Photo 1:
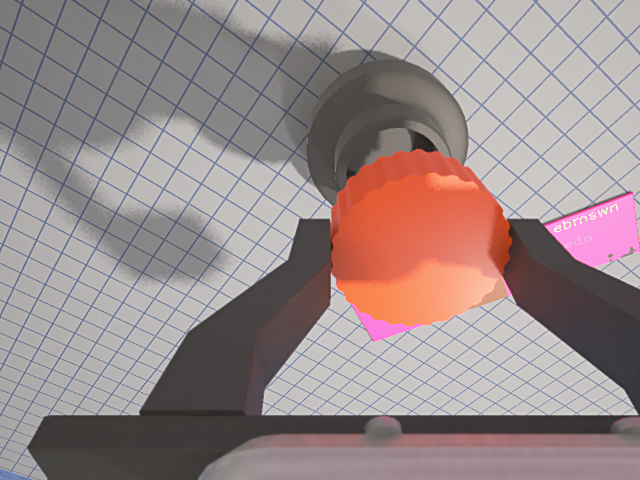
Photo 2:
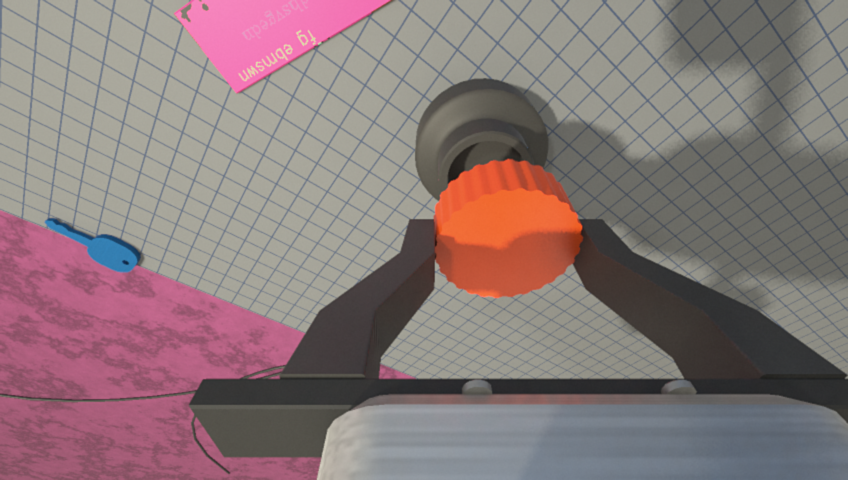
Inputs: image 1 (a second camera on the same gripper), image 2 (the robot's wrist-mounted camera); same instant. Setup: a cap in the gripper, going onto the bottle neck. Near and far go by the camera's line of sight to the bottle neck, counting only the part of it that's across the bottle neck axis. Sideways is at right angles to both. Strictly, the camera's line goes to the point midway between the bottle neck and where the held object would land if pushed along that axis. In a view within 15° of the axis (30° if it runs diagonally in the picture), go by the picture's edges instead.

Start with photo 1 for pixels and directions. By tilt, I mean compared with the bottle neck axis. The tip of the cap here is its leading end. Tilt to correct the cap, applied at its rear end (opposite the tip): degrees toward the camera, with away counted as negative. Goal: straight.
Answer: -2°
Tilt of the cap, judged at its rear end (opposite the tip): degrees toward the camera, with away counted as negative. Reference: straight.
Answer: 2°
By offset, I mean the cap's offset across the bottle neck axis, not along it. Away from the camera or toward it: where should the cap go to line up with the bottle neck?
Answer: Toward it
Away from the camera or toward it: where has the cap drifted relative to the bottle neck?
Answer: Away from it
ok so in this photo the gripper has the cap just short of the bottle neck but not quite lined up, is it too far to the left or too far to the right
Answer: too far to the left
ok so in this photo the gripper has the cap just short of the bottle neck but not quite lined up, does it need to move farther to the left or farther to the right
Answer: farther to the right
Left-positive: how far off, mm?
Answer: 1 mm
